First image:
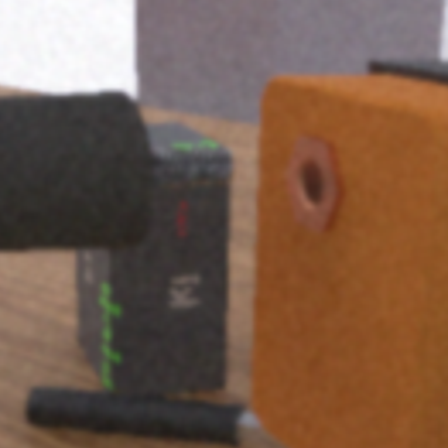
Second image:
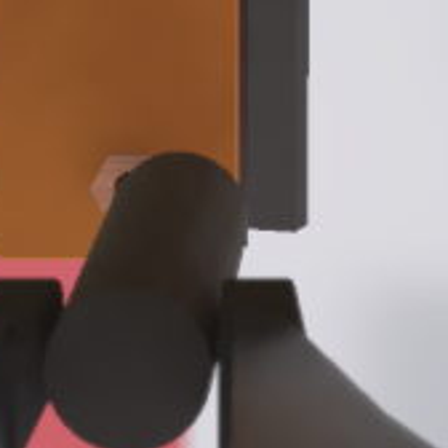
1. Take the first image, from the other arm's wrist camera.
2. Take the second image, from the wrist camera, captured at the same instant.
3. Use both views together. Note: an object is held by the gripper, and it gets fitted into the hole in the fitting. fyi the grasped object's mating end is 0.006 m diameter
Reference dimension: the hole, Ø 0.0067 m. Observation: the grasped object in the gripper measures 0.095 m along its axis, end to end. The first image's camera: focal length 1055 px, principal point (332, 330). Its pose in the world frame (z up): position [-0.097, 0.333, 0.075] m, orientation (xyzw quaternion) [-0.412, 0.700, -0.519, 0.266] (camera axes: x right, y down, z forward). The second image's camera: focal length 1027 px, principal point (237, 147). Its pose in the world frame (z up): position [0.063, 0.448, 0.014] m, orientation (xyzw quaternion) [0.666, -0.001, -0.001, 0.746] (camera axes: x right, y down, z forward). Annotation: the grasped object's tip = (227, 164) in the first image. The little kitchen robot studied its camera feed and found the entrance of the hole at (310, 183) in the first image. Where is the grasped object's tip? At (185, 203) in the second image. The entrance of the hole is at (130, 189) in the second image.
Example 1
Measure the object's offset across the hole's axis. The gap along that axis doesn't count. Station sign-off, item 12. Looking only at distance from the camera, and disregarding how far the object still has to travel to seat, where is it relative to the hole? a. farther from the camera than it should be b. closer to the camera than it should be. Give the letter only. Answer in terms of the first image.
a
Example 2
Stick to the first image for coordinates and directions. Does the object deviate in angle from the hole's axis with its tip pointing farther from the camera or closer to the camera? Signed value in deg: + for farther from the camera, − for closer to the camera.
0
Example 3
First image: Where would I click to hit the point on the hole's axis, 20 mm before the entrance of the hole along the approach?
(190, 190)
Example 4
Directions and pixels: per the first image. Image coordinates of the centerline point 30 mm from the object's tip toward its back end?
(38, 173)
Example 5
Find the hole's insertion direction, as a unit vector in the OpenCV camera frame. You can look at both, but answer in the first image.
[0.85, -0.12, 0.51]
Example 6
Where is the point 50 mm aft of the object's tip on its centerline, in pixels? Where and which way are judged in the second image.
(164, 264)
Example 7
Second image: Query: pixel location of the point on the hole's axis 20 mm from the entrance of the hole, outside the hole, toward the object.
(118, 206)
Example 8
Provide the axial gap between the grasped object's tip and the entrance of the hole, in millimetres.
9 mm
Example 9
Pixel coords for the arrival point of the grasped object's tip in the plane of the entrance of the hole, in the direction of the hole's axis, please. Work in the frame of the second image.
(187, 196)
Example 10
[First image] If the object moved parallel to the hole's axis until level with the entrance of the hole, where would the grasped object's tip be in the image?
(275, 162)
